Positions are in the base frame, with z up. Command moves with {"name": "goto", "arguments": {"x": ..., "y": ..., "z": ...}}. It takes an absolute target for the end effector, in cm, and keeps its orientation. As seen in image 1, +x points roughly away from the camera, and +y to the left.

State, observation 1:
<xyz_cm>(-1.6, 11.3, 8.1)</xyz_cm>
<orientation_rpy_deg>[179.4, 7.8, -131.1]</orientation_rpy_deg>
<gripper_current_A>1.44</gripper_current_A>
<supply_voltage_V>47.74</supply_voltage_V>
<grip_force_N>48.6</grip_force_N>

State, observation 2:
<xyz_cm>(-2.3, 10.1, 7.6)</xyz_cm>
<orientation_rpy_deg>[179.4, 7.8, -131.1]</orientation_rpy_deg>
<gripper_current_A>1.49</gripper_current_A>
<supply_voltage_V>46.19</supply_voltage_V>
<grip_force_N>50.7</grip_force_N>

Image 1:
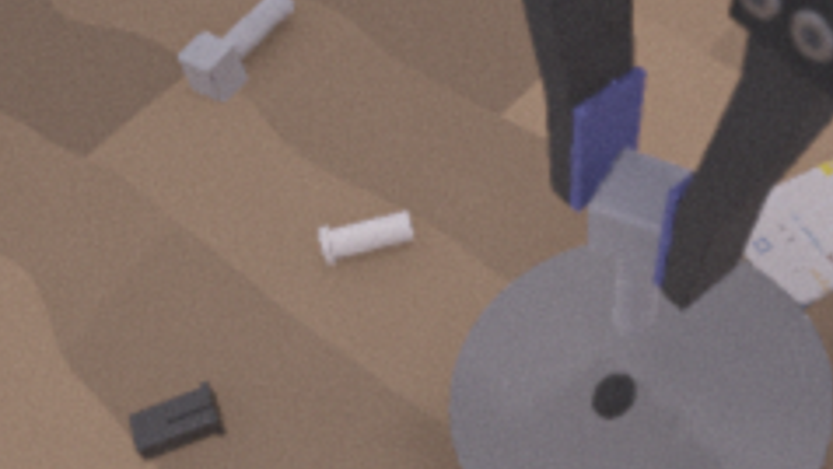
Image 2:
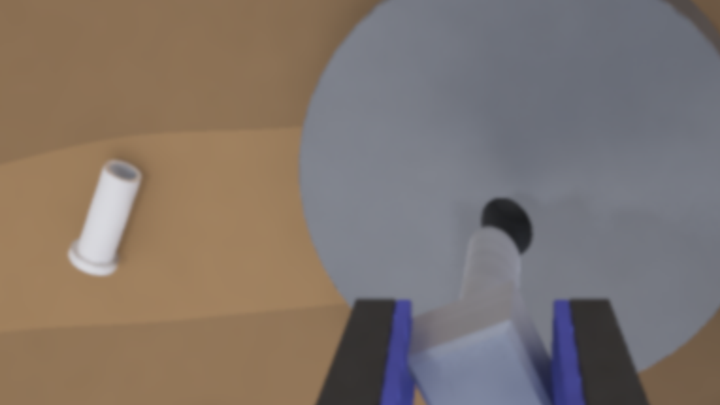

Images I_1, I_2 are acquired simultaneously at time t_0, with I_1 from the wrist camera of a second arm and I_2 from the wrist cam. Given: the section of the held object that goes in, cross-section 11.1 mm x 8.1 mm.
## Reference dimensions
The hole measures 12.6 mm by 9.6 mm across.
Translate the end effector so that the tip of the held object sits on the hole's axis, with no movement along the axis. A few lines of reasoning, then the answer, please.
Now at (-2.3, 10.1, 7.6)
Move by (-0.4, 0.5, 0.0)
x: -2.3 - 0.4 = -2.7
y: 10.1 + 0.5 = 10.6
z: 7.6 + 0.0 = 7.6
Final answer: {"name": "goto", "arguments": {"x": -2.7, "y": 10.6, "z": 7.6}}
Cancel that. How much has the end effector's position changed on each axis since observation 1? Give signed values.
(-0.7, -1.2, -0.5)
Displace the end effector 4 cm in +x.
{"name": "goto", "arguments": {"x": 1.7, "y": 10.1, "z": 7.6}}
